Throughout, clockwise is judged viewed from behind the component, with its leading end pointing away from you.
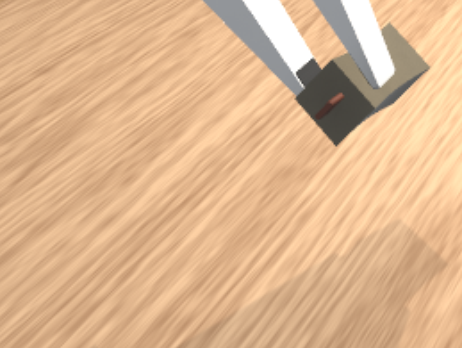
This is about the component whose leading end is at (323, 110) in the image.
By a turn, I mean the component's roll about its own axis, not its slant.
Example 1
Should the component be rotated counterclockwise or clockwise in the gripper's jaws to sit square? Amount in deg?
counterclockwise, 15°

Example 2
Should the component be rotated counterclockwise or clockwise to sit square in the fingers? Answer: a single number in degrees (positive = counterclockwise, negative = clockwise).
15
